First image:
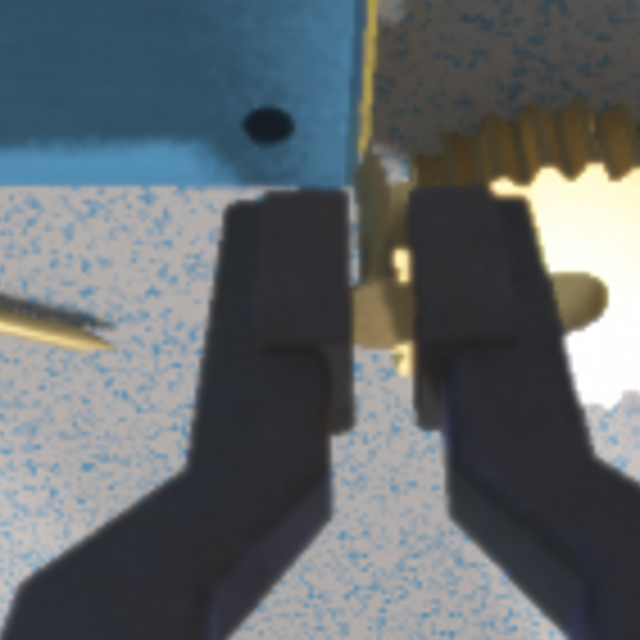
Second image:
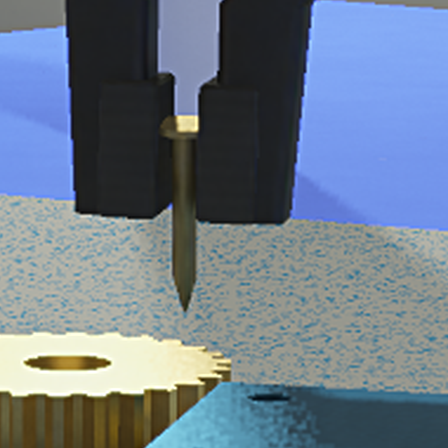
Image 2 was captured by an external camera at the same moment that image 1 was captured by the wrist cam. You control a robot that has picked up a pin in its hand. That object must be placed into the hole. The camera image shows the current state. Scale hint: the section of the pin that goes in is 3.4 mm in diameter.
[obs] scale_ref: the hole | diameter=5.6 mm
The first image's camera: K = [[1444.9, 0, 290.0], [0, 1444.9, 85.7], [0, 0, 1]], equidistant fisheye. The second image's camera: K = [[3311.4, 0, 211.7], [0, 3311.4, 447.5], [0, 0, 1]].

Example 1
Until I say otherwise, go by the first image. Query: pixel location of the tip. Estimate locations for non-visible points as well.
(369, 148)
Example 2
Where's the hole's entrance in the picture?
(268, 127)
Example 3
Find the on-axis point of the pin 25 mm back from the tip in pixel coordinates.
(379, 304)
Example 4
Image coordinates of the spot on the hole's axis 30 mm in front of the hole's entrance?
(268, 331)
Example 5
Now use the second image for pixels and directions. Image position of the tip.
(185, 311)
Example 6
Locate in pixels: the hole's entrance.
(269, 397)
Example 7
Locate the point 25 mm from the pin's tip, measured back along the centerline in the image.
(184, 135)
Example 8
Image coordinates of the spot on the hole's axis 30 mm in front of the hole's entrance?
(272, 184)
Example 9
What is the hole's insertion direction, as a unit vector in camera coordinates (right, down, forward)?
[-0.01, 0.98, 0.22]
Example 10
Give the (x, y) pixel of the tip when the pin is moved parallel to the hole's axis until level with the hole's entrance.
(184, 406)
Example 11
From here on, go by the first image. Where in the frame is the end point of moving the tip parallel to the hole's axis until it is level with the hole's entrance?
(362, 66)
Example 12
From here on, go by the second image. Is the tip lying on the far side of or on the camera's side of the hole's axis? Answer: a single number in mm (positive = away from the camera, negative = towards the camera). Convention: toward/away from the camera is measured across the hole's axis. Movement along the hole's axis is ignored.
-6
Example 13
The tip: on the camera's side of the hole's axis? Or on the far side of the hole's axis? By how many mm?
Camera's side, 6 mm
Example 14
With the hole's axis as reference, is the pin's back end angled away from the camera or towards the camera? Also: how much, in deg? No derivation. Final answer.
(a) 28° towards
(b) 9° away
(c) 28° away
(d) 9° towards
d
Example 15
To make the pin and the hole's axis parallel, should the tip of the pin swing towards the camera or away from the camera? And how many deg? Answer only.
Towards, 9°
